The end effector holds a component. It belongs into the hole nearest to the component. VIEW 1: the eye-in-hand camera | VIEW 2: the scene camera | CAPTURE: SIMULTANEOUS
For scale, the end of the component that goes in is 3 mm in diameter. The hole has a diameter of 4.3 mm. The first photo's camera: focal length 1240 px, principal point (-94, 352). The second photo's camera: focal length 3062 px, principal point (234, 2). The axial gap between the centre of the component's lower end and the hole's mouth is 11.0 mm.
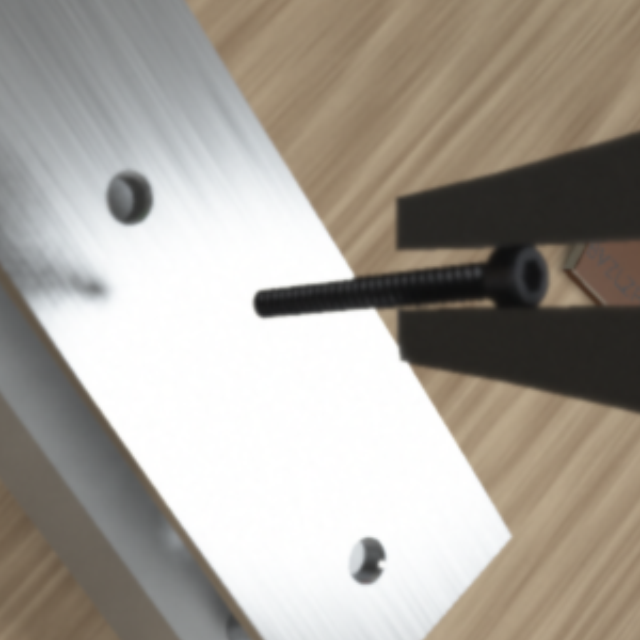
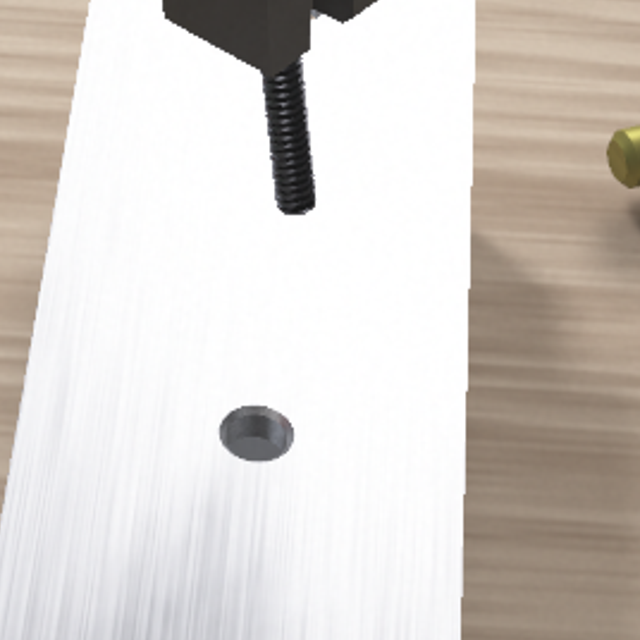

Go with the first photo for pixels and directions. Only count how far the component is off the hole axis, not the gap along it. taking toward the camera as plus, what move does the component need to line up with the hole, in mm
+5.6 mm

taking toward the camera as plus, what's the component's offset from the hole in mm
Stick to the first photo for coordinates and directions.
-5.6 mm

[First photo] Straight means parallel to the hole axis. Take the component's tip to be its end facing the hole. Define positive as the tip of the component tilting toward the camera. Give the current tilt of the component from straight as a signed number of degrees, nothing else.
8.8

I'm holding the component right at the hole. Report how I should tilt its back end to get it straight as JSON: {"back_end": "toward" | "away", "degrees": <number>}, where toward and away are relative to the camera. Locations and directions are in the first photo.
{"back_end": "toward", "degrees": 8.8}

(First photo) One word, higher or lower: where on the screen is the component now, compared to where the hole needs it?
lower

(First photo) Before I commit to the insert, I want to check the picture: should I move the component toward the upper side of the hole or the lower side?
Move it toward the upper side in the picture.

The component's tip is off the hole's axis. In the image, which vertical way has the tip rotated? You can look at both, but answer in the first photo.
Down

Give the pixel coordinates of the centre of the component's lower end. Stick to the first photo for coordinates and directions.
(261, 304)

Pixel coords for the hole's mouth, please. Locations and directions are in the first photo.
(129, 198)

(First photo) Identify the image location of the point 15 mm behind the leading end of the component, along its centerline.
(409, 288)

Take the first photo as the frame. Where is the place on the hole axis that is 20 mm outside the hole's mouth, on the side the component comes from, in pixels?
(270, 177)

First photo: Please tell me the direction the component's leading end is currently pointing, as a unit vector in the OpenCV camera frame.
[-0.52, 0.05, 0.85]

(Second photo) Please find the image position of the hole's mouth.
(256, 433)

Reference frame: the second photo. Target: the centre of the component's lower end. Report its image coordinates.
(296, 203)

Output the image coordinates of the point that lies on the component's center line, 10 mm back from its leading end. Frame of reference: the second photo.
(284, 94)

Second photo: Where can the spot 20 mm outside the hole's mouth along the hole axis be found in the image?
(278, 229)

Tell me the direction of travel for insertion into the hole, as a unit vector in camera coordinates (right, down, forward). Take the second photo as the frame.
[-0.07, 0.76, 0.65]

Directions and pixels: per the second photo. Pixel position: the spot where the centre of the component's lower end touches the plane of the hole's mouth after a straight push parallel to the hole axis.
(284, 312)

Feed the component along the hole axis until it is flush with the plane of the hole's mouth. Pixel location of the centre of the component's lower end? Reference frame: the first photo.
(186, 304)

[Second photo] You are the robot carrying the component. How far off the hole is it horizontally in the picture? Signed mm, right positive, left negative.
+1.0 mm
